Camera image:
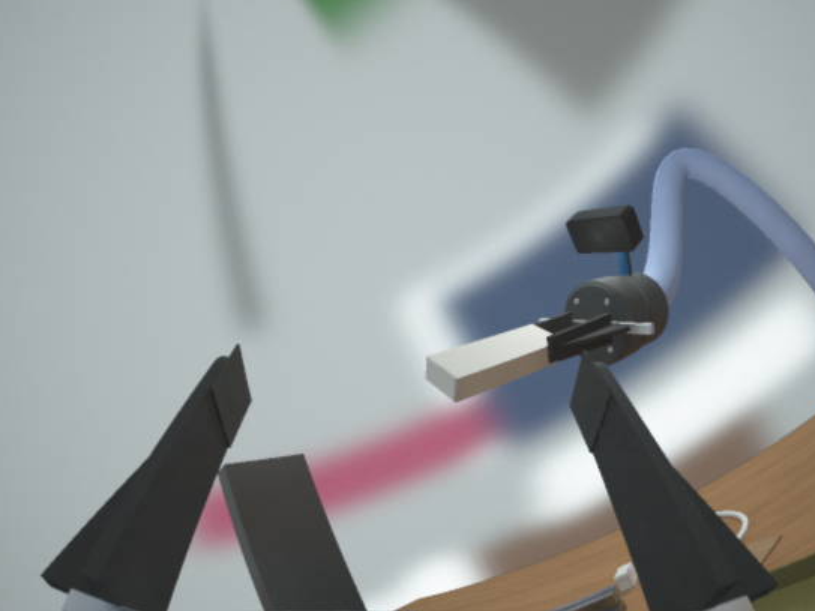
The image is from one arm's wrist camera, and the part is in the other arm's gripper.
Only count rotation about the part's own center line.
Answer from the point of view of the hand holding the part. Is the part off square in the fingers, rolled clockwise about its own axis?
no

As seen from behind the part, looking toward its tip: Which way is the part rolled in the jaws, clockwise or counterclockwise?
counterclockwise

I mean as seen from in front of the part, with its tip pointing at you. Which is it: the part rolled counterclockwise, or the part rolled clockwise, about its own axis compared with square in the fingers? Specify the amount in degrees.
19° clockwise

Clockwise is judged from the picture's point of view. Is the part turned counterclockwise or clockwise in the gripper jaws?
clockwise
